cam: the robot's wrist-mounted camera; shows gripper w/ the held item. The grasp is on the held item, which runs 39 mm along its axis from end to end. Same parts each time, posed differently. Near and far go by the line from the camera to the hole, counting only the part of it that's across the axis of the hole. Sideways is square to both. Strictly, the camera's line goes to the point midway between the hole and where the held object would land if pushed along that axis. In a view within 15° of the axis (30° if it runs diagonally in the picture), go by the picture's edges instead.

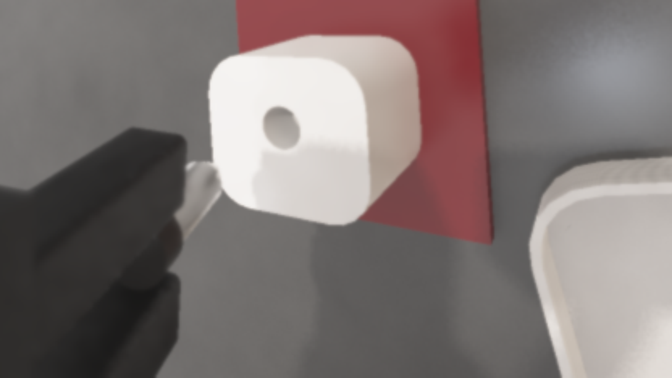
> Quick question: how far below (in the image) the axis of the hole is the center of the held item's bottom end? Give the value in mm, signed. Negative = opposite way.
1

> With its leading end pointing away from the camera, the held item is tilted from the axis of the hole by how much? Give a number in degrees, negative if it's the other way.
14

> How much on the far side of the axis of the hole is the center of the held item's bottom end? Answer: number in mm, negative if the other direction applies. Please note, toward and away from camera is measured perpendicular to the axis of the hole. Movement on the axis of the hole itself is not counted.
3
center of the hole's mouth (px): [281, 127]
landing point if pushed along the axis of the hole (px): [274, 135]
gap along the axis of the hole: 27 mm

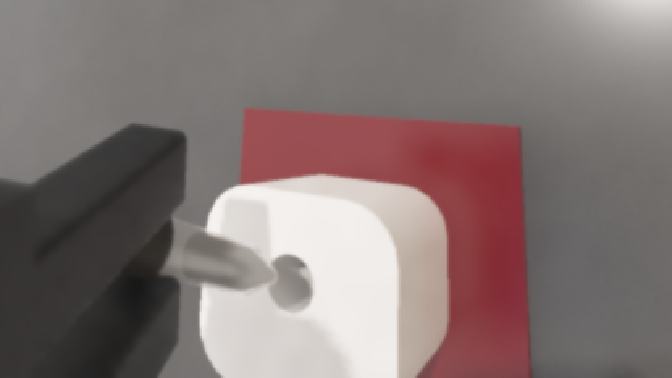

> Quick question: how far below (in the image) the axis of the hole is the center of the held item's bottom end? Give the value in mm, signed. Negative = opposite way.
-2

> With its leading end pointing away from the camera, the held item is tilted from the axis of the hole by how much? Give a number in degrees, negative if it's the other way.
-6

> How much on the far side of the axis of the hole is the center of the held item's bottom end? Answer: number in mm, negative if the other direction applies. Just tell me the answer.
-3
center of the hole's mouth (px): [290, 282]
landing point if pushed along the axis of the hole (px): [297, 266]
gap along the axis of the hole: 11 mm

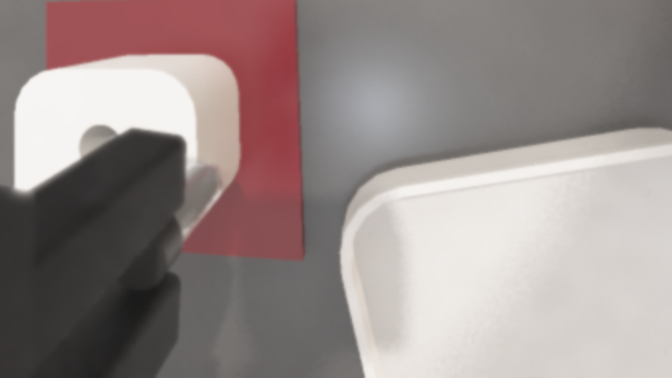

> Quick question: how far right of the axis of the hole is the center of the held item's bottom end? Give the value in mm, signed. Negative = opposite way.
28

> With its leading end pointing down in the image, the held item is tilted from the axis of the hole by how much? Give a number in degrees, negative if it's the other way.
-5

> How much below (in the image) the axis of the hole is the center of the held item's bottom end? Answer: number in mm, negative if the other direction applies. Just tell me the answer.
3
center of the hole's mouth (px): [100, 148]
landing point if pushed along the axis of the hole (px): [214, 168]
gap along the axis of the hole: 0 mm

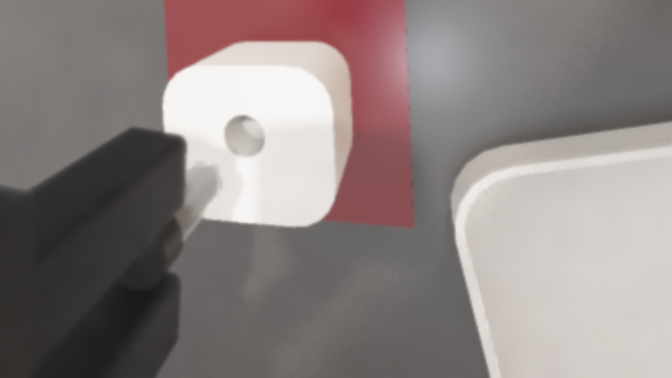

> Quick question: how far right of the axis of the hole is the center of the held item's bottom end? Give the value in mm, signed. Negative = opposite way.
0

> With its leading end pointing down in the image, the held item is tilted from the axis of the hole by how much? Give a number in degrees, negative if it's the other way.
0

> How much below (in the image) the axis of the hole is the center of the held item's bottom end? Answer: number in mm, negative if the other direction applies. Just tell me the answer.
0
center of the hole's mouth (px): [244, 136]
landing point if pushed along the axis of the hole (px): [244, 136]
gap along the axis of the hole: 24 mm

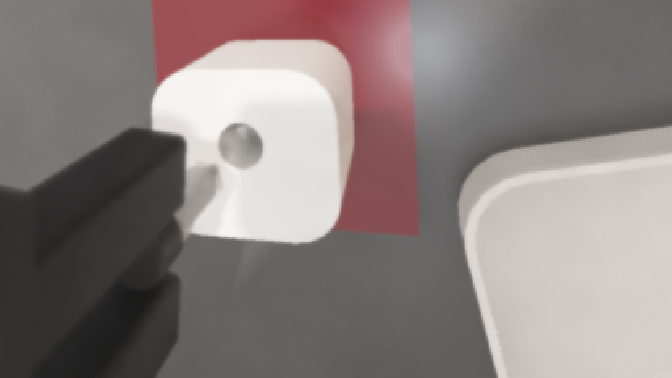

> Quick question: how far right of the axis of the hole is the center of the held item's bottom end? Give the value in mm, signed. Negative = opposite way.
-3

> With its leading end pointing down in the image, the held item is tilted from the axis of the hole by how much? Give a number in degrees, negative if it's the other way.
1

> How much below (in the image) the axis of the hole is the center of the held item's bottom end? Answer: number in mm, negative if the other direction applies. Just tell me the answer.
1
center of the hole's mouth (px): [240, 146]
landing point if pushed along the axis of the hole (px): [229, 149]
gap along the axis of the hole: 12 mm
